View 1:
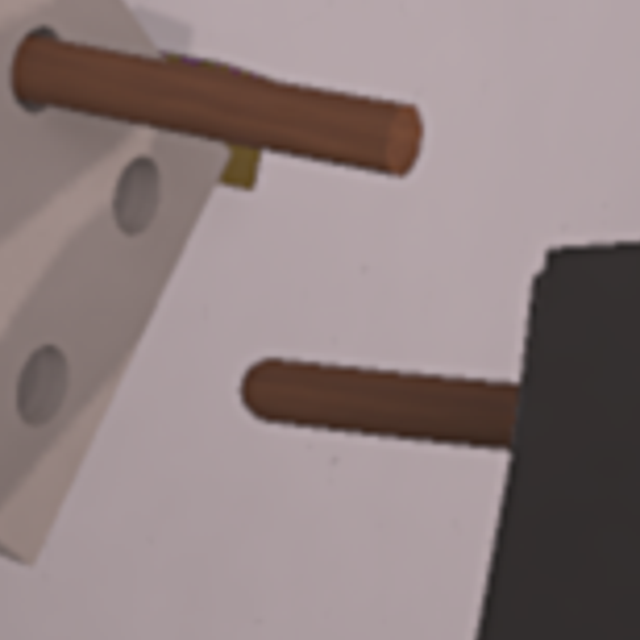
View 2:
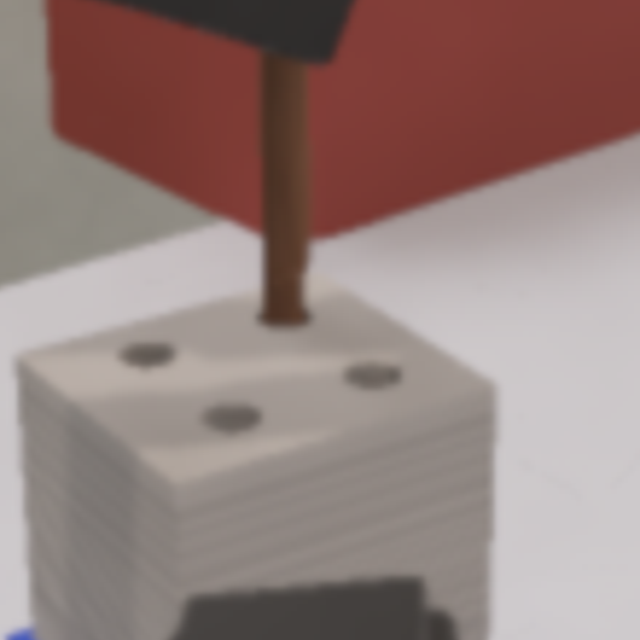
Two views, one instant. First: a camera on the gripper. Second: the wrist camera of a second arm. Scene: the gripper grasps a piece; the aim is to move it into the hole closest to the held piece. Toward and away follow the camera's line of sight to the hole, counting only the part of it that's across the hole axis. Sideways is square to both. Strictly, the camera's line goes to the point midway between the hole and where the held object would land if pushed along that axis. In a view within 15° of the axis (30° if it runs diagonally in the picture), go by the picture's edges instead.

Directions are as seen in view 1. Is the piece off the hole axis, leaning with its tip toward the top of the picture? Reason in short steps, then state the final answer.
Tip at (246, 387)
20 mm back along its center line: (438, 409)
If it were straight, that would be at (443, 436)
The difference has a component of 25.2 px toward the top of the picture
At about 11.55 px/mm, that's 25.2 / 11.55 = 2.2 mm
Its back end leans asin(2.2 / 20) = 6° that way, so its tip points toward the bottom of the picture
Final answer: No
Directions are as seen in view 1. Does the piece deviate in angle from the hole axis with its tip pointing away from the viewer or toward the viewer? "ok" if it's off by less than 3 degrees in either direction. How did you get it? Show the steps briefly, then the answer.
If it were straight, the piece would be seen about 60° from end-on
It's seen about 55° from end-on
Its back end leans 60 - 55 = 5° toward the viewer, so its tip points away from the viewer
Final answer: Away
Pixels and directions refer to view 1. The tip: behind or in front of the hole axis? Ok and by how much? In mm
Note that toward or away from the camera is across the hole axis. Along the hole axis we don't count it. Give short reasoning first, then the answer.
View 1: tip at (246, 387), hole at (42, 386)
View 2: tip at (286, 282), hole at (231, 417)
Let g be the gap along the axis, d the offset away from view 1's camera, and s the offset downward in view 1
s ≈ -5.1 mm
In view 1 it looks 17.6 mm out along the axis: 0.81 g + 0.59 d + 0.01 s = 17.6
In view 2 it looks 16.4 mm out along the axis: 0.89 g - 0.3 d - 0.35 s = 16.4
Solving: g = 18.1 mm, d = 5.0 mm
Final answer: Behind, 5.0 mm
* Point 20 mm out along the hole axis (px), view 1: (221, 439)
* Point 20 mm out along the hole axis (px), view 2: (228, 272)
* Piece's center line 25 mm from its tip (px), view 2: (284, 81)
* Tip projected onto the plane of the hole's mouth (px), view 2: (287, 414)
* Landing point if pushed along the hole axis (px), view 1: (85, 343)
